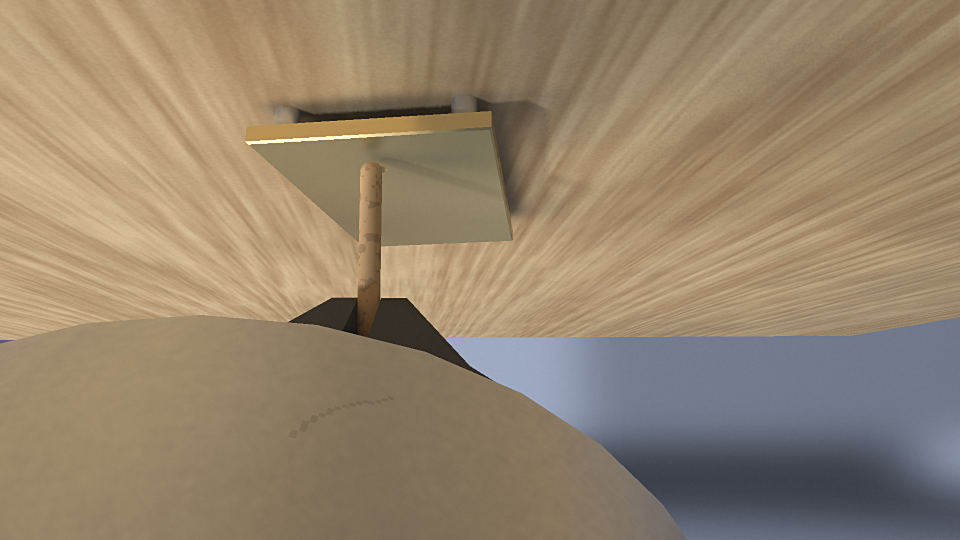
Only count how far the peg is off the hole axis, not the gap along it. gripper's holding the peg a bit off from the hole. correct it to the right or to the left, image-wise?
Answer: to the right
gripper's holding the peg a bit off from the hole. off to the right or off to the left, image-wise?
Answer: to the left
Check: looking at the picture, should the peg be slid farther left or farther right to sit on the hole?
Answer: Farther right
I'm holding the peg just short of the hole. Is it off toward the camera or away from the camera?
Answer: It's off toward the camera.
